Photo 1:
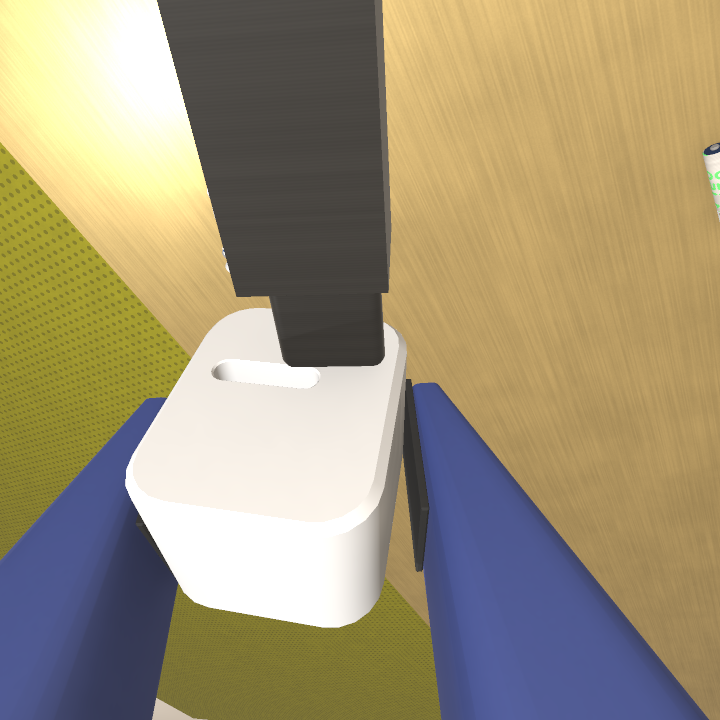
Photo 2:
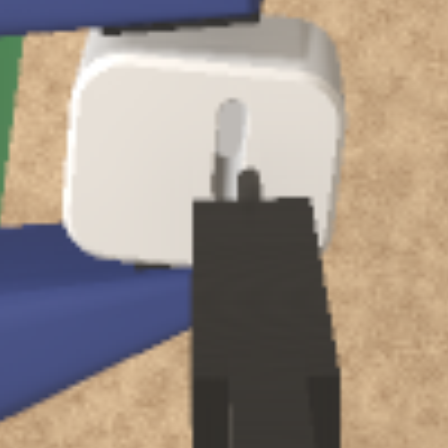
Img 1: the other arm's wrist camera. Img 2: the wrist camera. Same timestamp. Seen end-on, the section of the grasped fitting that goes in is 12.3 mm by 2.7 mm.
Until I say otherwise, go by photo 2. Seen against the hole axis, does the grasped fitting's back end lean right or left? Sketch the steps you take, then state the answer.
Tip at (249, 214)
50 mm back along its center line: (263, 415)
If it were straight, that would be at (247, 439)
The difference has a component of 16.1 px right
At about 10.81 px/mm, that's 16.1 / 10.81 = 1.5 mm
Its back end leans asin(1.5 / 50) = 2° that way, so its tip points left
Answer: Right
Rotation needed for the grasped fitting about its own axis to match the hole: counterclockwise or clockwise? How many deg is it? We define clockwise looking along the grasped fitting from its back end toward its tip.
Clockwise, 6°
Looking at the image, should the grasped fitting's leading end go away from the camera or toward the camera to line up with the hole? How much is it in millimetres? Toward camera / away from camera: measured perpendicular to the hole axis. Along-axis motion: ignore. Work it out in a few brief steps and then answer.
Photo 2: tip at (249, 214), hole at (229, 151)
Photo 1: tip at (334, 359), hole at (265, 373)
Let g be the gap along the axis, d the offset away from photo 2's camera, and s the offset to the right in photo 2
s ≈ 2.4 mm
In photo 2 it looks 7.4 mm out along the axis: 0.38 g + 0.92 d - 0.01 s = 7.4
In photo 1 it looks 0.0 mm out along the axis: 0.74 g - 0.24 d + 0.63 s = 0.0
Solving: g = 0.5 mm, d = 7.9 mm
Answer: Toward, 7.9 mm
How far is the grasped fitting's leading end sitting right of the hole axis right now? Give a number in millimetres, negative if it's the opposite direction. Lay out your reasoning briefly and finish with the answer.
Tip at (249, 214), hole at (229, 151)
Gap along the axis ≈ 0.4 mm
Pushed straight in, it lands at (249, 213)
Its miss has a component of 20.6 px right
Scale that way ≈ 8.4 px/mm
Offset = 20.6 / 8.4 = 2.5 mm
Answer: 2.5
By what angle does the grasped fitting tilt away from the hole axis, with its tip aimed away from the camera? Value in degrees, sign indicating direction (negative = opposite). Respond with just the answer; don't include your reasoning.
3
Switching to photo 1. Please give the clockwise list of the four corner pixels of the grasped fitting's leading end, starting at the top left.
(288, 353), (382, 351), (381, 365), (285, 367)
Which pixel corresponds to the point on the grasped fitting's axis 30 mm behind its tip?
(295, 84)
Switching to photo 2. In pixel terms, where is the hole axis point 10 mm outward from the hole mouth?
(228, 185)
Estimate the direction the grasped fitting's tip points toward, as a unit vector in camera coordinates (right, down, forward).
[-0.04, -0.26, 0.97]
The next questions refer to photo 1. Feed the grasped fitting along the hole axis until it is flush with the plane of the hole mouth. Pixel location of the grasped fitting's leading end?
(334, 362)
